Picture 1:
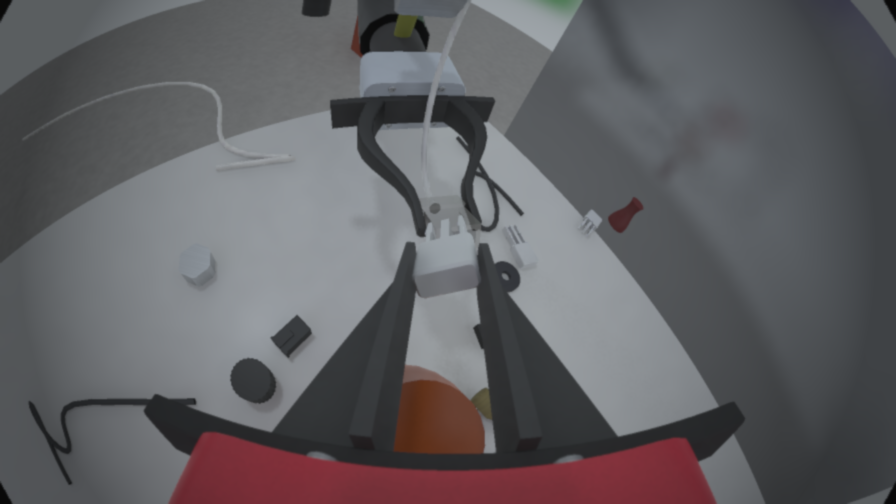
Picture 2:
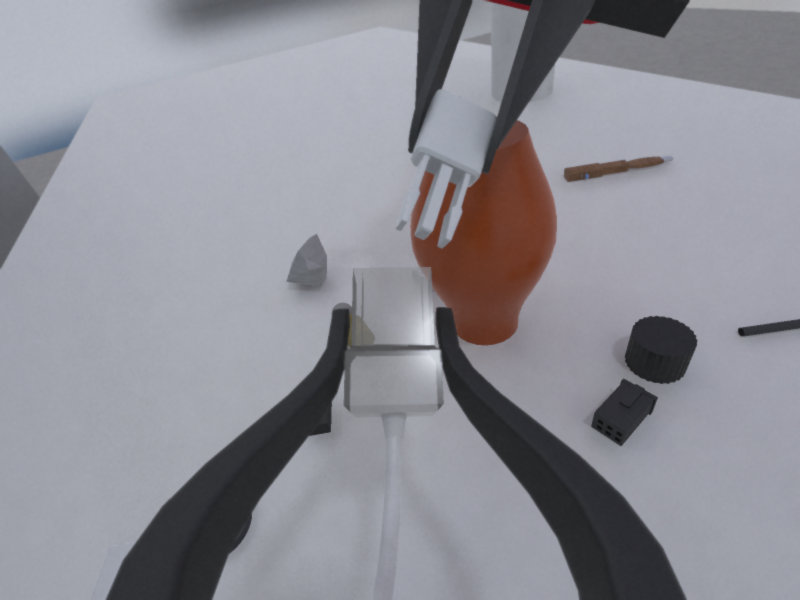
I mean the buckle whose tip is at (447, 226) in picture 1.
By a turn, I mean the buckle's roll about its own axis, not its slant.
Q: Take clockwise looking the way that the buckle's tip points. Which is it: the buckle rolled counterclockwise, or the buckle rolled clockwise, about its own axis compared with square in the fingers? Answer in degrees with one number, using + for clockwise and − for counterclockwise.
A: -15.4
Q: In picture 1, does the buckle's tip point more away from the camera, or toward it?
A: Away
